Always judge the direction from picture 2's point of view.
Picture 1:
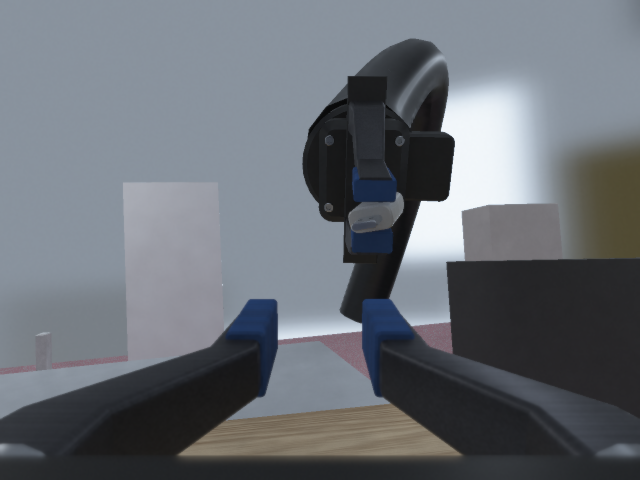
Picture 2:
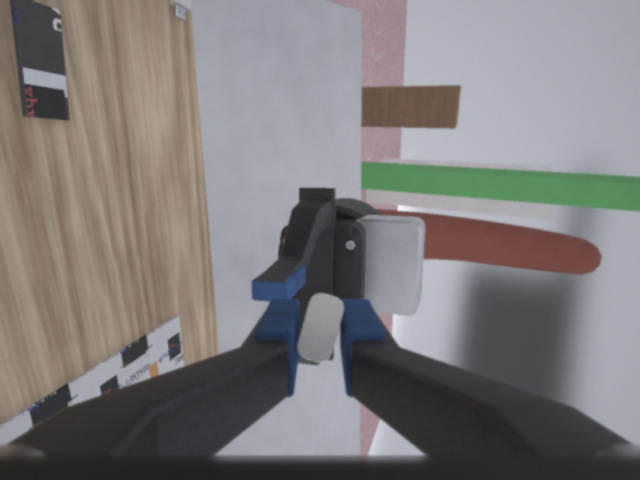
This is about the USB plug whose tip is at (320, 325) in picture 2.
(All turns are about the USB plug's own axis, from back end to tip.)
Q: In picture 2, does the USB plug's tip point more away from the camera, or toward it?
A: away

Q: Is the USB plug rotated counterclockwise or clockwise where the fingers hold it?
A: clockwise

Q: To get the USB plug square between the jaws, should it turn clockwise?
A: no
